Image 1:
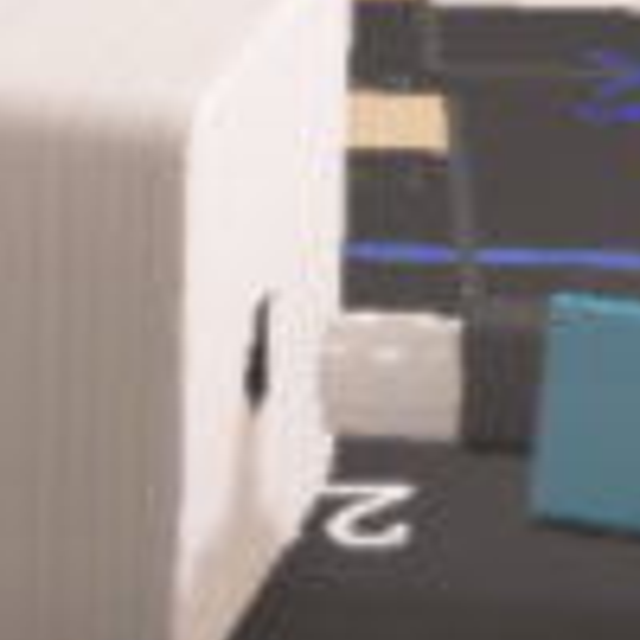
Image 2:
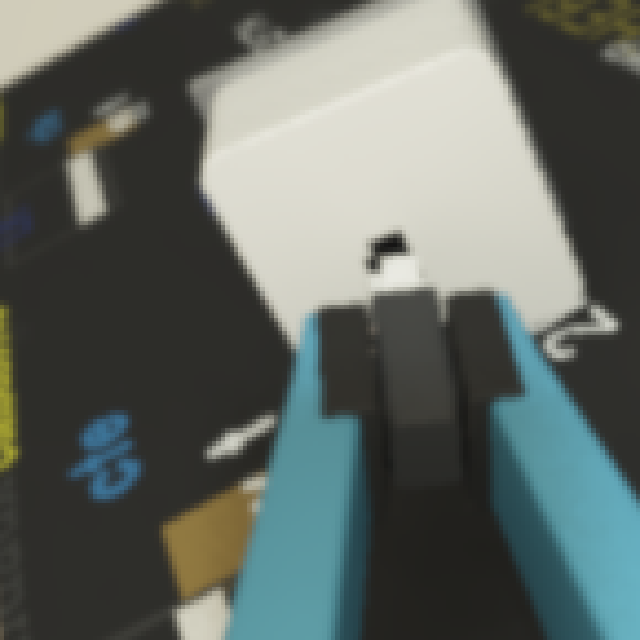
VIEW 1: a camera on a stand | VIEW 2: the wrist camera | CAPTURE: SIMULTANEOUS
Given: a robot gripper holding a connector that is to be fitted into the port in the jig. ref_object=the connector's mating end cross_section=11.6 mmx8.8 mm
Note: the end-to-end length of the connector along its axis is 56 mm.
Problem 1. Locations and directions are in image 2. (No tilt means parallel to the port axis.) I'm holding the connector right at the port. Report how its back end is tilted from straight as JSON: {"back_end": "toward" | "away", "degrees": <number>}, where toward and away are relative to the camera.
{"back_end": "toward", "degrees": 4.8}
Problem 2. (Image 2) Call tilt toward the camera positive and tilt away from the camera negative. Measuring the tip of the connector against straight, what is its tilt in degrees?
-4.8°
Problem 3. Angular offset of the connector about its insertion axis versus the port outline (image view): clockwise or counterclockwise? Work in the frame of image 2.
clockwise
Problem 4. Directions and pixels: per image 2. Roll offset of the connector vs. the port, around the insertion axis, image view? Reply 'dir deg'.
cw 18.8
